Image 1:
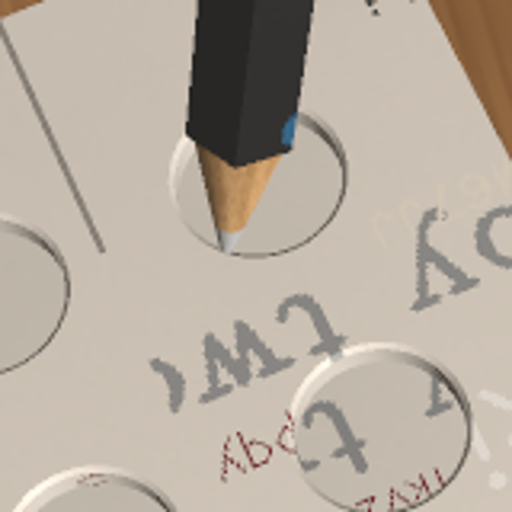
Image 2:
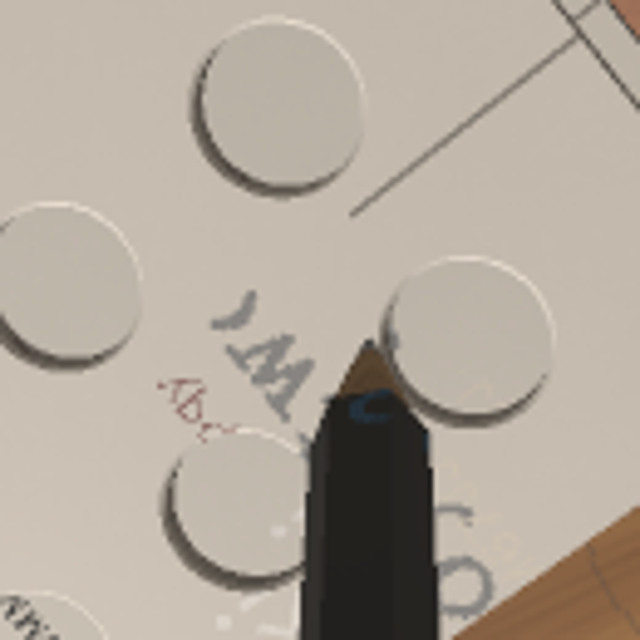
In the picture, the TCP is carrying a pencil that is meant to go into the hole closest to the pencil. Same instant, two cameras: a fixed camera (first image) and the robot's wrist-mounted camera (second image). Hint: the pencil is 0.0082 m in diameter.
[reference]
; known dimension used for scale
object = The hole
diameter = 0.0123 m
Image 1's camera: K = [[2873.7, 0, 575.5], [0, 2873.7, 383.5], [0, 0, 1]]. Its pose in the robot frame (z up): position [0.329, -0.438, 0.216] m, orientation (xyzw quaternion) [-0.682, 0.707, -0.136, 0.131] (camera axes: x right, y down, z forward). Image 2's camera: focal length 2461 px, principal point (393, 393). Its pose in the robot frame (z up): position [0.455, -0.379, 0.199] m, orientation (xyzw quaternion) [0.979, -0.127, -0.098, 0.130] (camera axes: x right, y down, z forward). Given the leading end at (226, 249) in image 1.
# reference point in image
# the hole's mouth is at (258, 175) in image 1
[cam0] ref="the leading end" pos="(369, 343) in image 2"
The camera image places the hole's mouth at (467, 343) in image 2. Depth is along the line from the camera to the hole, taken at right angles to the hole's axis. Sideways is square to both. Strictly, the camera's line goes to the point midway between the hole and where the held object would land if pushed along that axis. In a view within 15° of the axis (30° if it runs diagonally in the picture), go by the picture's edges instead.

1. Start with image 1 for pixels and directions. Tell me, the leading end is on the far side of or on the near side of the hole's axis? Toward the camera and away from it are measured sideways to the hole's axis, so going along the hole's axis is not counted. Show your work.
Image 1: leading end at (226, 249), hole at (258, 175)
Image 2: leading end at (369, 343), hole at (467, 343)
Let g be the gap along the axis, d the offset away from image 1's camera, and s the offset to the right in image 1
s ≈ -3.5 mm
In image 1 it looks -4.6 mm out along the axis: 0.45 g + 0.89 d + 0.02 s = -4.6
In image 2 it looks 3.2 mm out along the axis: 0.29 g - 0.78 d + 0.56 s = 3.2
Solving: g = 1.7 mm, d = -6.0 mm
Answer: Near side
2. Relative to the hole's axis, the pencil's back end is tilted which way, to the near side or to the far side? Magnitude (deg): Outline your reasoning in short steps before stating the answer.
Leading end at (226, 249)
20 mm back along its center line: (245, 89)
If it were straight, that would be at (191, 121)
The difference has a component of 21.8 px to the far side
At about 13.61 px/mm, that's 21.8 / 13.61 = 1.6 mm
Its back end leans asin(1.6 / 20) = 5° that way, so its leading end points to the near side
Answer: Far side, 5 degrees
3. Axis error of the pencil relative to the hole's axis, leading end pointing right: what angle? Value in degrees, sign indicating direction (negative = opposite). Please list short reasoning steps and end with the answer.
Leading end at (226, 249)
20 mm back along its center line: (245, 89)
If it were straight, that would be at (191, 121)
The difference has a component of 60.1 px right
At about 15.4 px/mm, that's 60.1 / 15.4 = 3.9 mm
Its back end leans asin(3.9 / 20) = 11° that way, so its leading end points left
Answer: -11
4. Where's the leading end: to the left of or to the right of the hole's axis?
Left
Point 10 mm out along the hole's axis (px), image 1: (243, 113)
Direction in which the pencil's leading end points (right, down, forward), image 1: [-0.17, 0.48, 0.86]
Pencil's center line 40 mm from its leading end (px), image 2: (368, 612)
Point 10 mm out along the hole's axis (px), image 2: (448, 380)
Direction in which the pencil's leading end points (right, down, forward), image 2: [-0.01, -0.41, 0.91]
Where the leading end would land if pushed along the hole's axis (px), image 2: (373, 337)
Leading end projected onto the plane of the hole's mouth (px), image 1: (229, 259)
